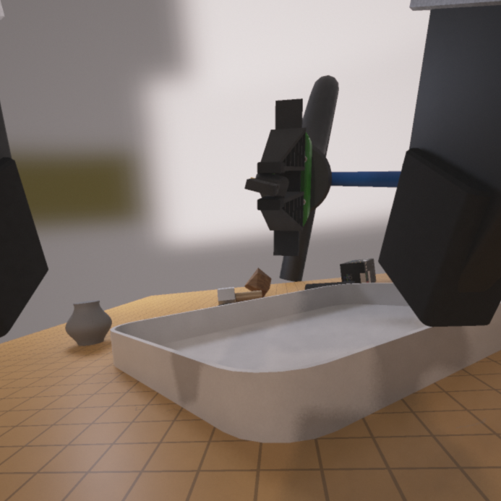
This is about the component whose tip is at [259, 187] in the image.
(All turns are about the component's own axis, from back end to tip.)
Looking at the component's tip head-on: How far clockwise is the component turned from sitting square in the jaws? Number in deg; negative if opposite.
15

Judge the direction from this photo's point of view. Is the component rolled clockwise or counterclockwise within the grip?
clockwise

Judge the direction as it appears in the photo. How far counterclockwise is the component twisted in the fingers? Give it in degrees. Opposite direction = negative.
-15

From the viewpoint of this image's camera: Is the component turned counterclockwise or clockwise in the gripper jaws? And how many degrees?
15° clockwise
